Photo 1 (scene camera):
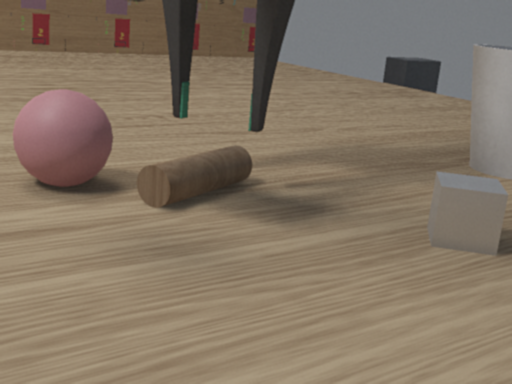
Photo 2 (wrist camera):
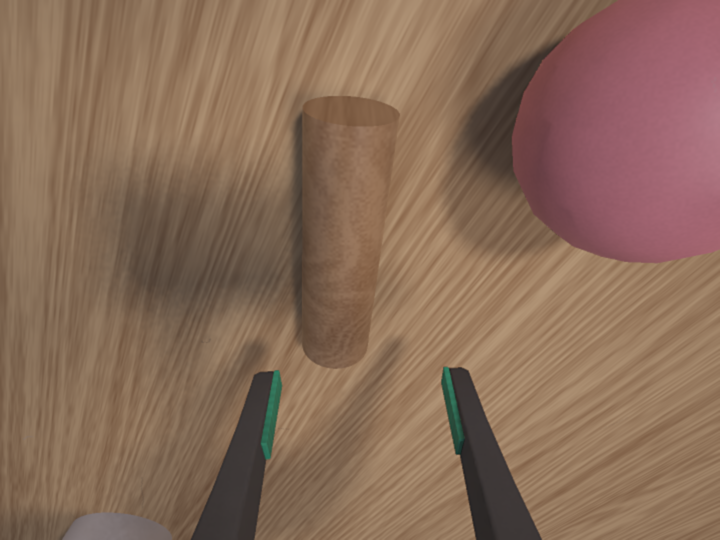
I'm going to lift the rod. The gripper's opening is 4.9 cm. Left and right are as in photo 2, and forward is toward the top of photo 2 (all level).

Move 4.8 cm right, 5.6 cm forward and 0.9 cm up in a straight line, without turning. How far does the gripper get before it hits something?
About 5.8 cm
